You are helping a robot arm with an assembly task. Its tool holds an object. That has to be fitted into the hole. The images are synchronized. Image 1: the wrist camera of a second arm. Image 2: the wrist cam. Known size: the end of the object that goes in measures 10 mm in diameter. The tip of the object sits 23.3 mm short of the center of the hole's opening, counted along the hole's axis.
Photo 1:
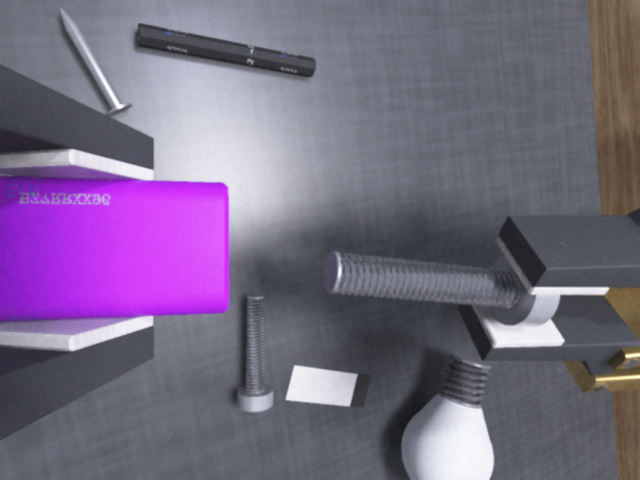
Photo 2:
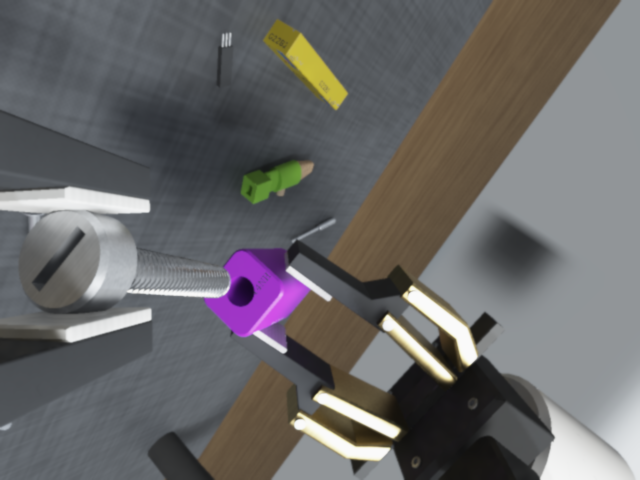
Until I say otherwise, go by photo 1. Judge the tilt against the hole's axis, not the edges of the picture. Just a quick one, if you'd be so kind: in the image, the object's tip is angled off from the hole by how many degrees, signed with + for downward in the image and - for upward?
-6°
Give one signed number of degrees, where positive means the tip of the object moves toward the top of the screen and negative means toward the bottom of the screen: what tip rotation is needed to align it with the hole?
-6
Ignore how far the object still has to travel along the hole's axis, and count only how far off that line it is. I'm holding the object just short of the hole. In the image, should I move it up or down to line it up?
up
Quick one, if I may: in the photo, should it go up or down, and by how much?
Up, 5.7 mm
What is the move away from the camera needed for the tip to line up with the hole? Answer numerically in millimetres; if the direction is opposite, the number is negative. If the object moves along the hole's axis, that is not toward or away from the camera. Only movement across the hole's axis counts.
-1.5
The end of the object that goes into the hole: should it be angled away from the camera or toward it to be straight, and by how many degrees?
Away from the camera, 5°
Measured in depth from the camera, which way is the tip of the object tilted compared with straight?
Toward the camera
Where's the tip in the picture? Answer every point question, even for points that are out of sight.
(330, 272)
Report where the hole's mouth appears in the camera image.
(226, 247)
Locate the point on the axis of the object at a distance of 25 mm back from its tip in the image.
(424, 281)
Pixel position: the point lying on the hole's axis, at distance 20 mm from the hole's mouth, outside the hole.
(317, 246)
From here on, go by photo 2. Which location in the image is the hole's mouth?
(240, 291)
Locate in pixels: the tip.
(216, 281)
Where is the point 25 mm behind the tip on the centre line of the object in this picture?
(169, 275)
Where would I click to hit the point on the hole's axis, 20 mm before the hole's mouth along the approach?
(212, 297)
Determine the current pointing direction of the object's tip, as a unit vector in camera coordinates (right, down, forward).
[0.24, 0.16, 0.96]
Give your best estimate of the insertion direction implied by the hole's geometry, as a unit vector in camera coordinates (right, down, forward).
[0.25, 0.01, 0.97]
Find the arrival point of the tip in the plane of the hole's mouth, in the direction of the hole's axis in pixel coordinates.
(247, 276)
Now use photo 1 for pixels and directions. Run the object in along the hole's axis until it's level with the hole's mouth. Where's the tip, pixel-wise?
(226, 273)
